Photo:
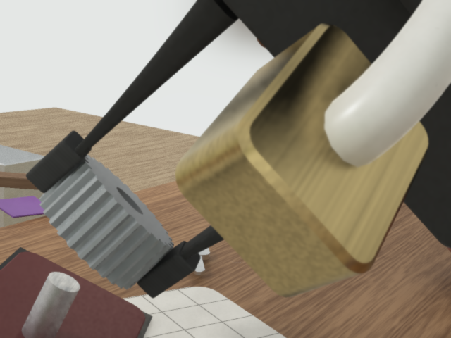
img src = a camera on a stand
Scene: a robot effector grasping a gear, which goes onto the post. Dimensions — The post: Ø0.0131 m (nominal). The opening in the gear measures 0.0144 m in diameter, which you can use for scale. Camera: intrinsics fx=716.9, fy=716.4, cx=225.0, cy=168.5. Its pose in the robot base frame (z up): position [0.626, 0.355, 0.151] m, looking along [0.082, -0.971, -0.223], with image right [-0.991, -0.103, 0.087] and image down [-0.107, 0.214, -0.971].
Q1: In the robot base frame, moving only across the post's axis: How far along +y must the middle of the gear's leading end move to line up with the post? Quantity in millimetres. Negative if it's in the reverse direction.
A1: 0.1
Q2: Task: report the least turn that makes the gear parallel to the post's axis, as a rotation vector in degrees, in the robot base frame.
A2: [-11, 18, -4]
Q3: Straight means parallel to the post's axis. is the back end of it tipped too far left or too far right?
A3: right
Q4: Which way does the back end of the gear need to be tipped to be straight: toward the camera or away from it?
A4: The back end needs to be tipped toward the camera.
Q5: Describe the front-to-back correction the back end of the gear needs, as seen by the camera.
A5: Leaning toward the camera
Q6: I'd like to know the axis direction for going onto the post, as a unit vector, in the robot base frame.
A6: [0.39, 0.01, -0.92]
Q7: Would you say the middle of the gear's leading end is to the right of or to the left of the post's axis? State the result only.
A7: right
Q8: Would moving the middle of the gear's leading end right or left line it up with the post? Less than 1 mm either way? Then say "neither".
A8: neither
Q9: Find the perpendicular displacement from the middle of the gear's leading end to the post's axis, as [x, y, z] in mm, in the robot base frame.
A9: [0.6, 0.1, 0.3]
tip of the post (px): (64, 281)
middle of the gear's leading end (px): (86, 241)
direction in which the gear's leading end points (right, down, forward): [-0.73, 0.69, 0.02]
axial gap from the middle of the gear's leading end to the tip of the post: 18.9 mm
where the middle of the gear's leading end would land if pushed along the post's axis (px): (66, 282)
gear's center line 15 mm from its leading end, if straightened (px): (103, 208)
